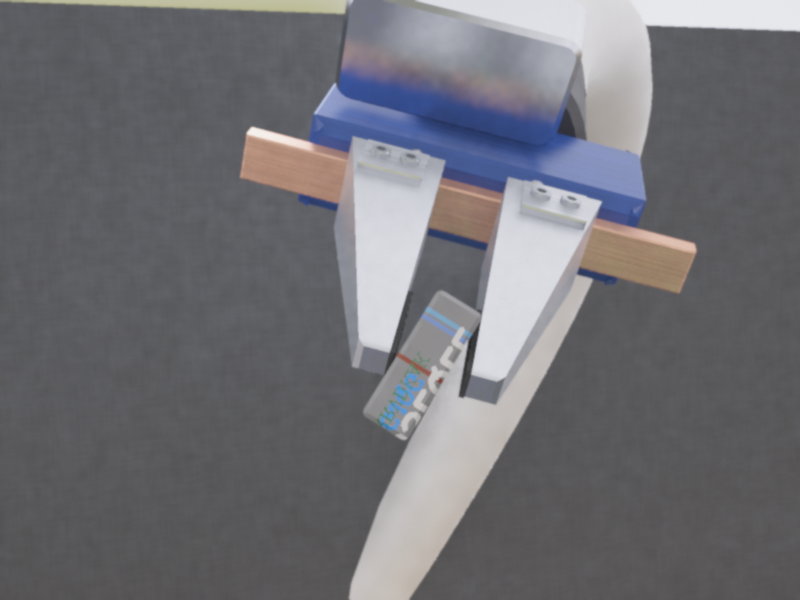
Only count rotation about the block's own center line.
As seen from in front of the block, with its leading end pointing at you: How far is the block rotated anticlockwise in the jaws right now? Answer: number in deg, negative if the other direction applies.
-16.9
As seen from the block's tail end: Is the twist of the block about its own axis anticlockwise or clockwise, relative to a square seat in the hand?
Anticlockwise
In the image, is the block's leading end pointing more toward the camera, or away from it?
Toward
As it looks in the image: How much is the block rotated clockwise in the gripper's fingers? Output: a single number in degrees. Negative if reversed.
16.9
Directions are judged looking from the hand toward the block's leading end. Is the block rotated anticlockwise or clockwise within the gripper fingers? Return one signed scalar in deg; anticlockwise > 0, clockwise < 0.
16.9
